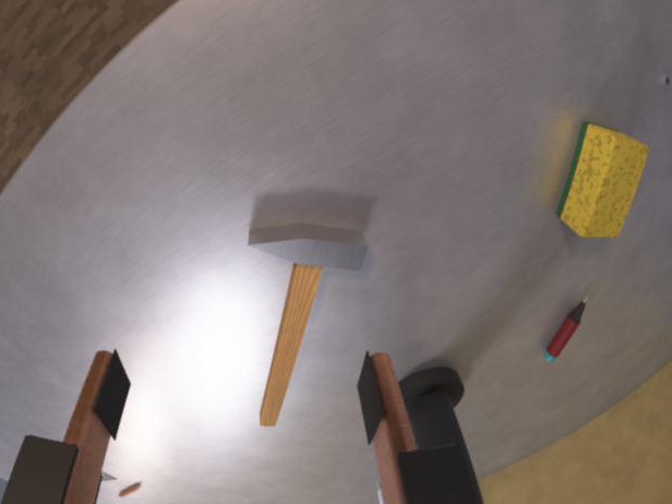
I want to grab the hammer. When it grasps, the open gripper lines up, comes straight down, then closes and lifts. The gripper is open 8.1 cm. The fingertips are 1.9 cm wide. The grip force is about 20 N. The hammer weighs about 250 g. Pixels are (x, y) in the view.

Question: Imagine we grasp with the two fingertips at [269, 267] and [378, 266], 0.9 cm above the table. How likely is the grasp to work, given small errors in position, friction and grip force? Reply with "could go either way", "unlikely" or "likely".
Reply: could go either way
